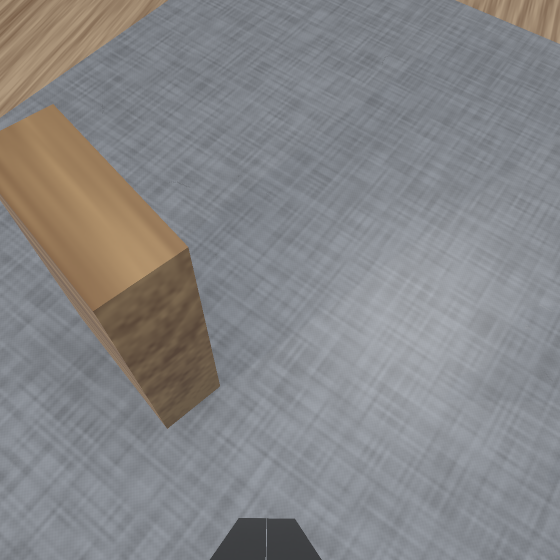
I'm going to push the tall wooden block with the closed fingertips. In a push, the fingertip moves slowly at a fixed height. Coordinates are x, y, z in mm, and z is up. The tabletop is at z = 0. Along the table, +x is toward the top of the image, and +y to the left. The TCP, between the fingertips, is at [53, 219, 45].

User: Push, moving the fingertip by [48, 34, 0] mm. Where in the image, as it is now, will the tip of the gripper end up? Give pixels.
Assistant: [153, 348]

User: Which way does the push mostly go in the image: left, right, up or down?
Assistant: up

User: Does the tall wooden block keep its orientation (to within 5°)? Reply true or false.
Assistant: true

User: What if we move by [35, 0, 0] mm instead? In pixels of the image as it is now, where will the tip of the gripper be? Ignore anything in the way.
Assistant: [268, 390]
